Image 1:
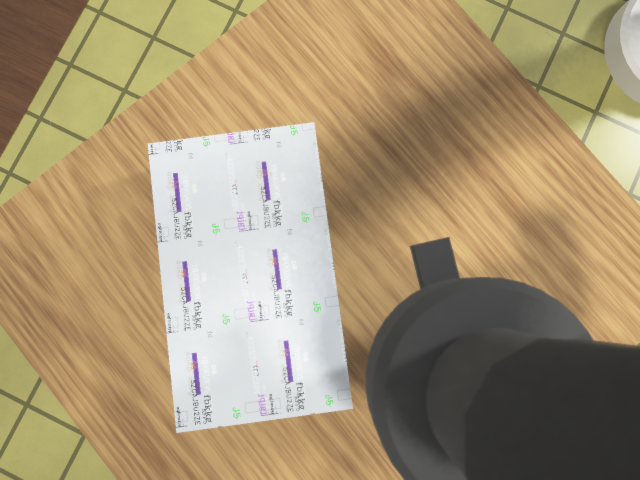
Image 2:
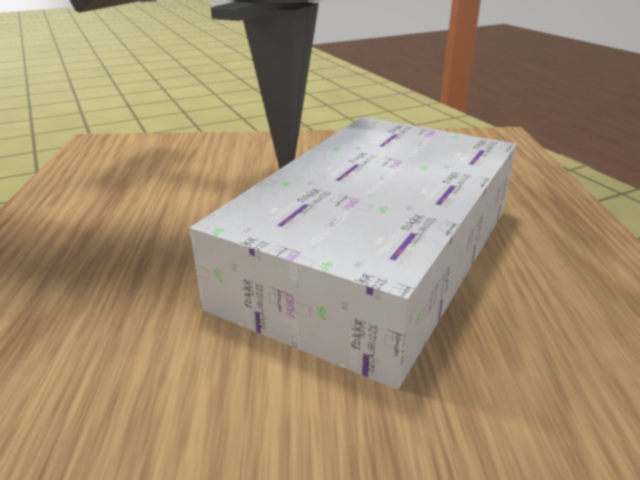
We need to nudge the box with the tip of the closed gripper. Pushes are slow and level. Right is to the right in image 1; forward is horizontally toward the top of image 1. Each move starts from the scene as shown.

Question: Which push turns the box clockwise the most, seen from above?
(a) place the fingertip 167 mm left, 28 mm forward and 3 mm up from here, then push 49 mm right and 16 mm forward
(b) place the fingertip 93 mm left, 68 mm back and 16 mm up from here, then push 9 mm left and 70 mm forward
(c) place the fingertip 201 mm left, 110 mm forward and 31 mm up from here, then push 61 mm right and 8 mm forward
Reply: (c)
